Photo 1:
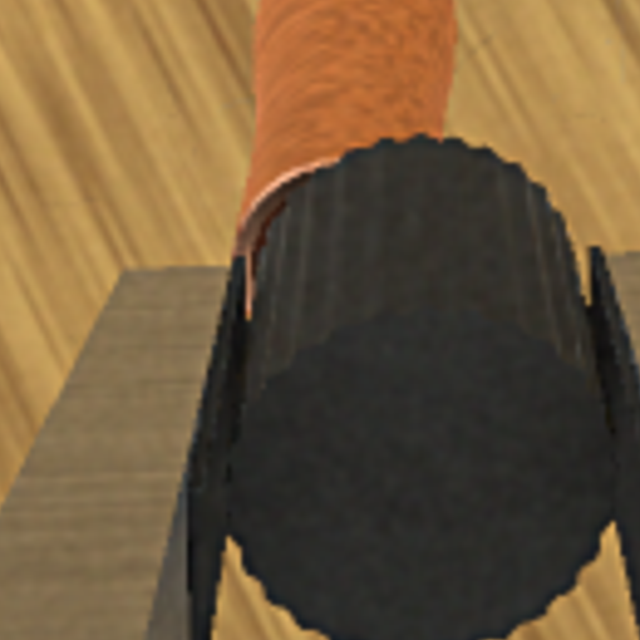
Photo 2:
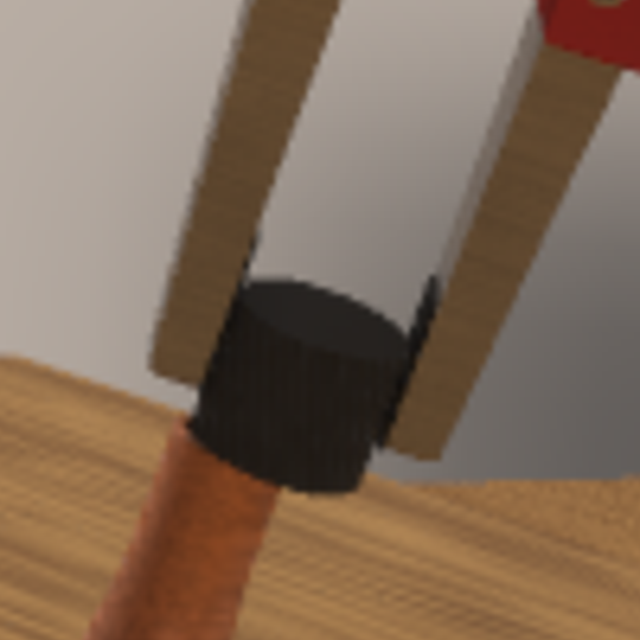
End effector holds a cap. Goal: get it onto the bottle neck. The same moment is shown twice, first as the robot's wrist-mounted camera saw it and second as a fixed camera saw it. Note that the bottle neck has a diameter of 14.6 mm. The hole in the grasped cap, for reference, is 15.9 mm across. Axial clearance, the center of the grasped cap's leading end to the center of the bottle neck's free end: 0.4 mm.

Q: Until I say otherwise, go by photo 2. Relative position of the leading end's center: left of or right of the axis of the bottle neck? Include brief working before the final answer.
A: Leading end at (275, 452), bottle neck at (233, 439)
Gap along the axis ≈ 0.4 mm
Pushed straight on, it lands at (274, 456)
Its miss has a component of 44.0 px right
Scale that way ≈ 8.53 px/mm
Offset = 44.0 / 8.53 = 5.2 mm
So: Right
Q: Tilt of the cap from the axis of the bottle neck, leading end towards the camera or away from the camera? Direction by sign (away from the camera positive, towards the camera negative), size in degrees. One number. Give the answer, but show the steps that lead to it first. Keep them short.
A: If it were straight, the cap would be seen about 71° from end-on
It's seen about 70° from end-on
Its rear end leans 71 - 70 = 1° towards the camera, so its leading end points away from the camera
So: 1
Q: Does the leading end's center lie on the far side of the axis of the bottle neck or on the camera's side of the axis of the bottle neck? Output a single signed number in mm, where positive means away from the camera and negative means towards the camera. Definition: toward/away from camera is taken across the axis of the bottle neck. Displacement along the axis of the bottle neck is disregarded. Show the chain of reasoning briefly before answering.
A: Photo 2: leading end at (275, 452), bottle neck at (233, 439)
Photo 1: leading end at (417, 282), bottle neck at (341, 263)
Let g be the gap along the axis, d the offset away from photo 2's camera, and s the offset to the right in photo 2
s ≈ 5.2 mm
In photo 2 it looks 0.2 mm out along the axis: 0.95 g + 0.32 d = 0.2
In photo 1 it looks 1.0 mm out along the axis: 0.53 g - 0.85 d + 0.04 s = 1.0
Solving: g = 0.4 mm, d = -0.7 mm
So: -0.7
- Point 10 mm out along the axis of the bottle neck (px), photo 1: (335, 361)
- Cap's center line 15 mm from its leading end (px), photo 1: (422, 449)
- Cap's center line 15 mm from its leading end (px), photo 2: (317, 339)
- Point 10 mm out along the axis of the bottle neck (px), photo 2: (261, 363)
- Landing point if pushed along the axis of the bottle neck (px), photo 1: (417, 278)
